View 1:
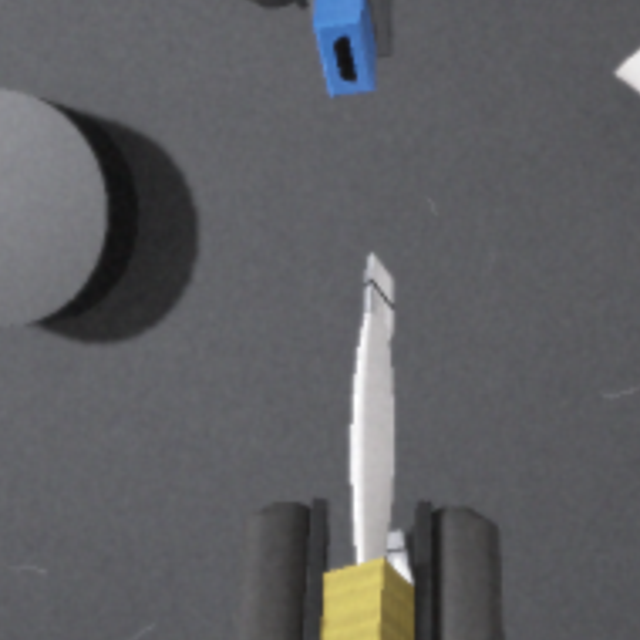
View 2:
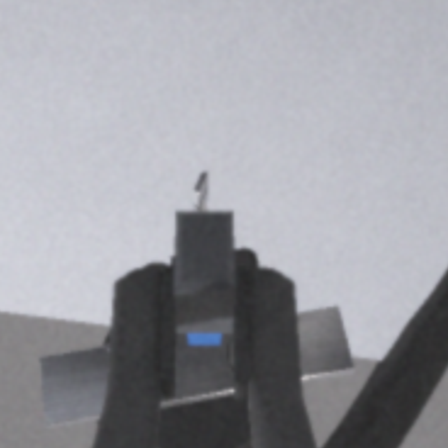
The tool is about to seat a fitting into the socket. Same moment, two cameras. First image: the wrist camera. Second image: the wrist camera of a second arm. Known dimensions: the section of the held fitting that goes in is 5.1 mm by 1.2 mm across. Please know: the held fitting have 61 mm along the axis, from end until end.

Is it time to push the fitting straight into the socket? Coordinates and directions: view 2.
Not yet. Roll the fitting 20.0° clockwise, as seen from its back end. Shift the fitting 0.6 mm right and 26.7 mm to the near side. Then guide it straight in.
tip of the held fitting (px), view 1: (378, 267)
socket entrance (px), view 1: (344, 59)
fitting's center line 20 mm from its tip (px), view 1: (375, 394)
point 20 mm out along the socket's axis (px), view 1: (336, 185)
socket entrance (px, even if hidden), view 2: (204, 318)
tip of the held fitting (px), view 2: (200, 181)
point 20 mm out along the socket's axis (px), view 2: (204, 362)
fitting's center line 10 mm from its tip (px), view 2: (200, 210)
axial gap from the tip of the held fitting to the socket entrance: 2.8 mm
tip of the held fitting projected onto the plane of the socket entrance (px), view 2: (200, 173)
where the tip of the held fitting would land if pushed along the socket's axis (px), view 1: (379, 252)
